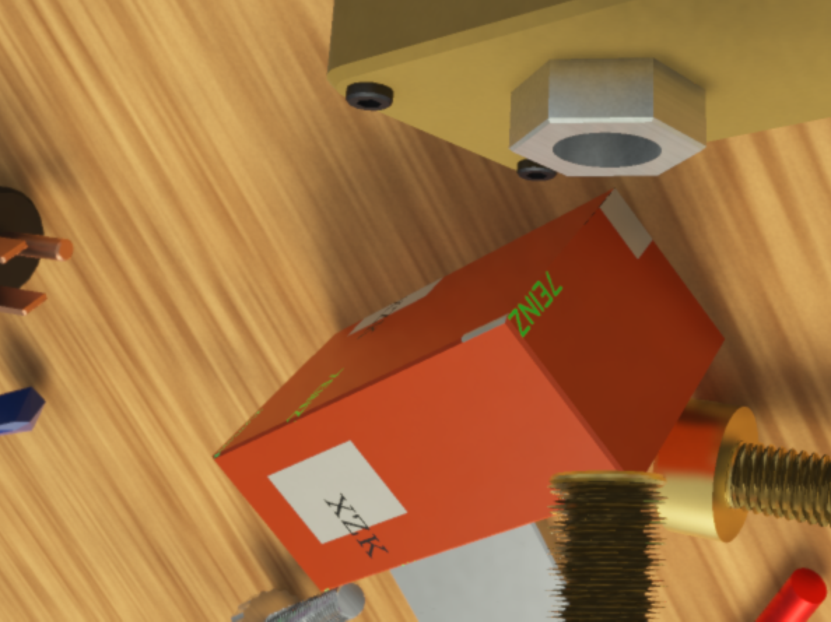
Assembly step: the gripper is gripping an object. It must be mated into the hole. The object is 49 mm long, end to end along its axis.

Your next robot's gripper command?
Shift the object 0.6 mm left and 15.0 mm away from the camera. Then slide it straight in.
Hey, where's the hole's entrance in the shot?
(607, 150)
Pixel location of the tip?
(607, 475)
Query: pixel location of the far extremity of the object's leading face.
(607, 480)
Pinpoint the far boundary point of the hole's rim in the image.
(606, 167)
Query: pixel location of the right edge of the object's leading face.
(666, 476)
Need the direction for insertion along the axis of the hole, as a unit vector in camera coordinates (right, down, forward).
[0.01, -0.94, 0.34]
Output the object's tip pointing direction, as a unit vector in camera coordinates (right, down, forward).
[0.01, -0.94, 0.34]
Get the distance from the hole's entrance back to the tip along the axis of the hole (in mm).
38.7 mm
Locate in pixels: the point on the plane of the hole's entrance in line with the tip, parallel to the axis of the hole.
(612, 106)
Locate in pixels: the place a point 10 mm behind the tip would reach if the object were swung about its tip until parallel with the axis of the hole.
(606, 583)
